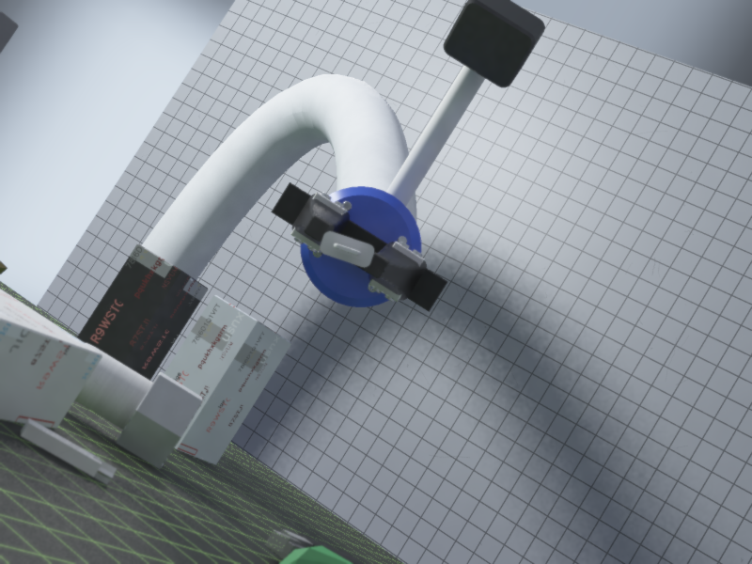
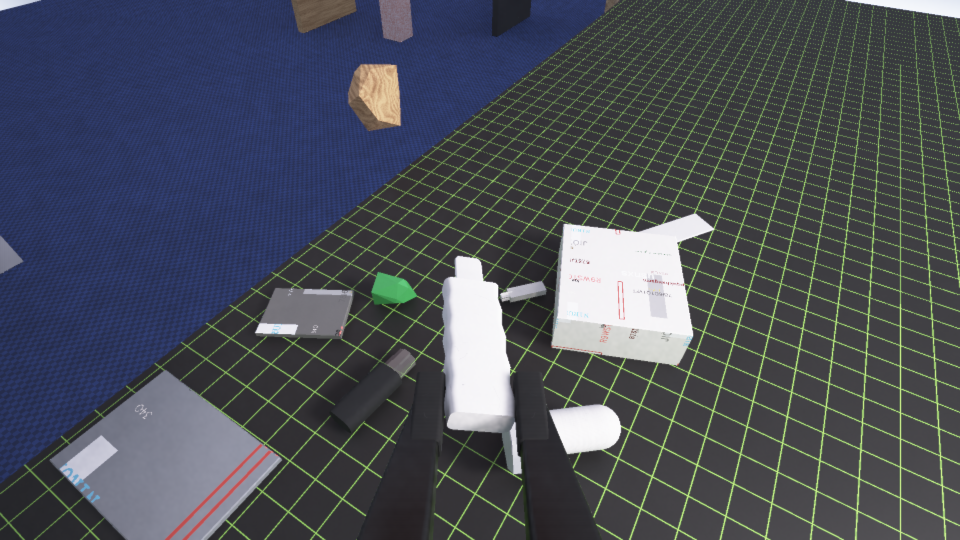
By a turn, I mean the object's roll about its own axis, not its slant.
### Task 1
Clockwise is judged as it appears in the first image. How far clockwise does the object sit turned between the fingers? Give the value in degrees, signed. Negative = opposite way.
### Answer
-13
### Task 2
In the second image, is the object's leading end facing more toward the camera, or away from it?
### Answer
away
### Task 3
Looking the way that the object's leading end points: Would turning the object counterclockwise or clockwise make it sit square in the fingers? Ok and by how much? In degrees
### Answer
counterclockwise, 13°
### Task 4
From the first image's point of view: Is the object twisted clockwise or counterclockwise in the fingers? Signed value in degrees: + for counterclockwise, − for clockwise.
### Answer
13
